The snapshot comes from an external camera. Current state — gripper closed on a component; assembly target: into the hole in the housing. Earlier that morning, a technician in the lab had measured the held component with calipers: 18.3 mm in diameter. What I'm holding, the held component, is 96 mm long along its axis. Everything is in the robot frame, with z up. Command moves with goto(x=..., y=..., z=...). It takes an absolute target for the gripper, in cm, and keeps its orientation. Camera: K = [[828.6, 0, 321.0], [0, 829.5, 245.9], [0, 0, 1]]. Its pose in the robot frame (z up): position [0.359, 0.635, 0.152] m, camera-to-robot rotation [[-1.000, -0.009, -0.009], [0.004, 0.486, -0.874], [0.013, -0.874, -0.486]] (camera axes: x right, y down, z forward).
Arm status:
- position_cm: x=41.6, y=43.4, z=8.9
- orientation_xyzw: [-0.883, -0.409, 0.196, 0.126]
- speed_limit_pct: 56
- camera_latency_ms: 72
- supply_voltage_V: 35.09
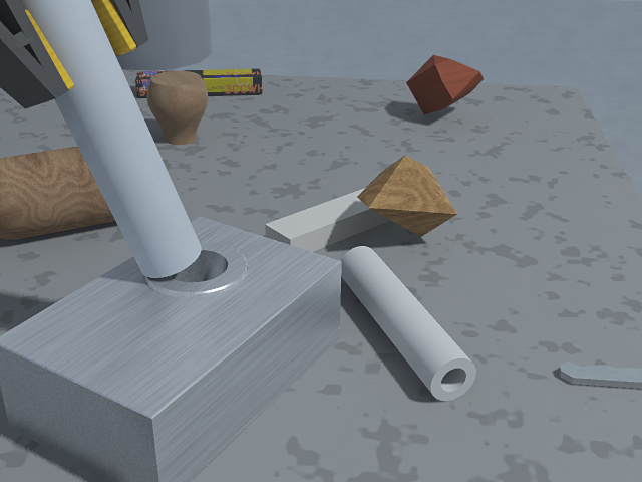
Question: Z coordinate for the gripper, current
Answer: 8.9
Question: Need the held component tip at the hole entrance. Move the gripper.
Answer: goto(x=40.9, y=43.3, z=8.6)
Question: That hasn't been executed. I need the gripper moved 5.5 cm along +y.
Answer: goto(x=41.6, y=48.9, z=8.9)
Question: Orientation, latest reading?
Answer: [-0.883, -0.409, 0.196, 0.126]
